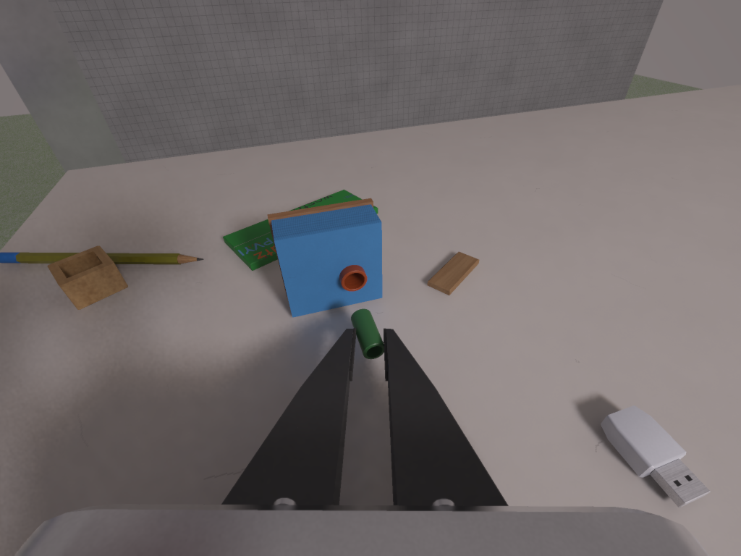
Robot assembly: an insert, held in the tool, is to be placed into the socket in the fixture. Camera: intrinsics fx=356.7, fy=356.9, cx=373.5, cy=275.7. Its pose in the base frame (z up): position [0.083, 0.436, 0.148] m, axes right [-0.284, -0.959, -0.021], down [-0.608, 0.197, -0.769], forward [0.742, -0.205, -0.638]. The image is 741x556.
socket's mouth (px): (354, 281)
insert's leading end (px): (361, 316)
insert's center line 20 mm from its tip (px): (372, 346)
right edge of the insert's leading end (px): (370, 312)
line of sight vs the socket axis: 42 degrees
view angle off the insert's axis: 47 degrees
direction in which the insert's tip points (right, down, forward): [-0.29, -0.60, 0.74]
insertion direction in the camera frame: [-0.28, -0.61, 0.74]
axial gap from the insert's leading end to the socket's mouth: 21 mm
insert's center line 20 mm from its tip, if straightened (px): (372, 346)
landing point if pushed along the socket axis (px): (351, 289)
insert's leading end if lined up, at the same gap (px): (365, 308)
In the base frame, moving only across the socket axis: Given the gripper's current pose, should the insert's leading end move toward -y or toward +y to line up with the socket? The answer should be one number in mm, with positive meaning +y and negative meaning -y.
-2
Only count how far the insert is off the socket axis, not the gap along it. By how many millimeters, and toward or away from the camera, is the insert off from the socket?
5 mm away from the camera.
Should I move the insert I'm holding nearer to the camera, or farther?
I should move it nearer.
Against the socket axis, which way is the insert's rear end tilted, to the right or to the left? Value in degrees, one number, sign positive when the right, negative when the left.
0
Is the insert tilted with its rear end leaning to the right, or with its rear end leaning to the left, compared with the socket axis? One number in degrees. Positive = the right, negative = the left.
0
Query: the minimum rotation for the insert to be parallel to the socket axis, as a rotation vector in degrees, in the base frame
[0, 0, 0]
